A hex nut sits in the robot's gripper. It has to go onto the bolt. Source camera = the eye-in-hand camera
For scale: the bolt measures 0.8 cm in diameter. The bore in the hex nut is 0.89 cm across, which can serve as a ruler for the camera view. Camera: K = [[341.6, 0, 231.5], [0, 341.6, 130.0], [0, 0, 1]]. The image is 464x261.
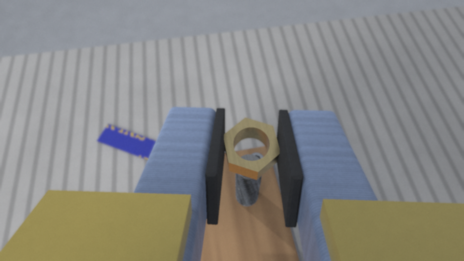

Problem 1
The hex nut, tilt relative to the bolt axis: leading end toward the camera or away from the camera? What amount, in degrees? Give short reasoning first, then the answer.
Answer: If it were straight, the hex nut would be seen about 27° from end-on
It's seen about 21° from end-on
Its top leans 27 - 21 = 6° toward the camera, so its leading end points away from the camera
Final answer: Away, 6°
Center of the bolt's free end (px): (249, 166)
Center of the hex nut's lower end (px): (250, 153)
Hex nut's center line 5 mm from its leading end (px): (251, 146)
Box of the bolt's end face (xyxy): [235, 154, 262, 178]
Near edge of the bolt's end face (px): (248, 178)
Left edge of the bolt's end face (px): (235, 164)
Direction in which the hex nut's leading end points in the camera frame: [0.01, 0.42, 0.91]
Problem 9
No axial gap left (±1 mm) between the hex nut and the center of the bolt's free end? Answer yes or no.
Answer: No
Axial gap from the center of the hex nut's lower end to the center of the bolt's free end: 8.0 mm
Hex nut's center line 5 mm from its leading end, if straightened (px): (251, 144)
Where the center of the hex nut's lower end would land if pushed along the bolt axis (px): (249, 166)
